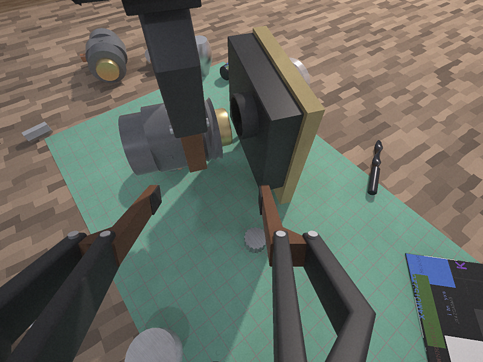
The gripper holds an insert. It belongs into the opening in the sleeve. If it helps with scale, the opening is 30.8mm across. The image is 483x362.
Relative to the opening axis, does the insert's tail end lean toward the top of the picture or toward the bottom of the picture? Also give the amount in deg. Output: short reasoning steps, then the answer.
Tip at x=227, y=126
50 mm back along its center line: x=167, y=138
If it were straight, that would be at x=167, y=138
The difference has a component of 0.2 px toward the top of the picture
At about 1.29 px/mm, that's 0.2 / 1.29 = 0.2 mm
Its tail end leans asin(0.2 / 50) = 0° that way
=> 0 degrees
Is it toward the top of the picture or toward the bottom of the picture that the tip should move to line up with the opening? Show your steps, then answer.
Tip at x=227, y=126, opening at x=236, y=117
Gap along the axis ≈ 8.3 mm
Pushed straight in, it lands at x=237, y=124
Its miss has a component of 6.9 px toward the bottom of the picture
Scale that way ≈ 1.24 px/mm
Offset = 6.9 / 1.24 = 5.6 mm
=> Up
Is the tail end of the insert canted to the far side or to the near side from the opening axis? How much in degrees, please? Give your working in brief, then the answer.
If it were straight, the insert would be seen about 81° from end-on
It's seen about 81° from end-on
Its tail end leans 81 - 81 = 0°
=> 0 degrees
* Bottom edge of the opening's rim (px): x=240, y=136
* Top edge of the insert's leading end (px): x=224, y=108
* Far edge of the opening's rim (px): x=233, y=118
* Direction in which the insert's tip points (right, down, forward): [0.96, -0.23, 0.17]
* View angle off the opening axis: 78 degrees
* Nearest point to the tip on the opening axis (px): x=226, y=119
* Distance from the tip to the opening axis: 6.0 mm
